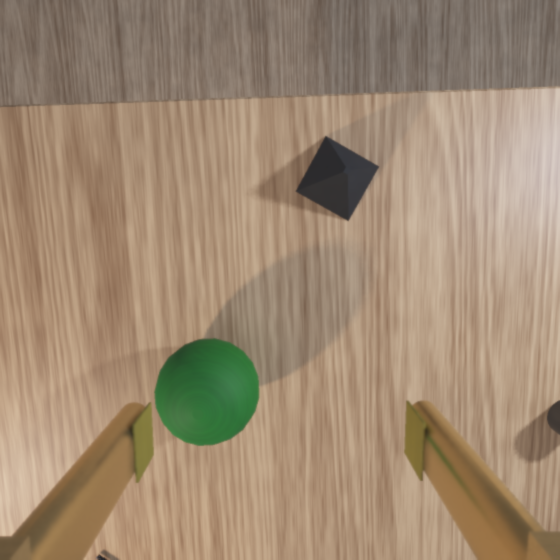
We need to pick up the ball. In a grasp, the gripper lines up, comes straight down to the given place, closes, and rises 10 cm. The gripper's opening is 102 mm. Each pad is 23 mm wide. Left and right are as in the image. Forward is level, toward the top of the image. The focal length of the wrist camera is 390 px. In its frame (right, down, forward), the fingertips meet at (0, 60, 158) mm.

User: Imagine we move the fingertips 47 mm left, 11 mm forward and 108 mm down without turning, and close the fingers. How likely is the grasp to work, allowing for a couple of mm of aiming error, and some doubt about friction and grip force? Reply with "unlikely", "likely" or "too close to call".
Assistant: unlikely

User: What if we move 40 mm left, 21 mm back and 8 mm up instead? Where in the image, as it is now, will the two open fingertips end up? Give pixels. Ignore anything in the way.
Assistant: (46, 489) and (307, 487)

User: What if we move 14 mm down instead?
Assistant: (163, 412) and (394, 410)

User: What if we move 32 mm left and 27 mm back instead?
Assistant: (77, 489) and (323, 487)

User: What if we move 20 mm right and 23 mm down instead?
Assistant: (211, 403) and (431, 402)

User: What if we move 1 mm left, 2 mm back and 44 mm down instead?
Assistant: (178, 388) and (375, 386)

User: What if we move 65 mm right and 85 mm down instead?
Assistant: (300, 358) and (464, 357)

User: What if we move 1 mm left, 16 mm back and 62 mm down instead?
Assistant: (187, 399) and (367, 398)
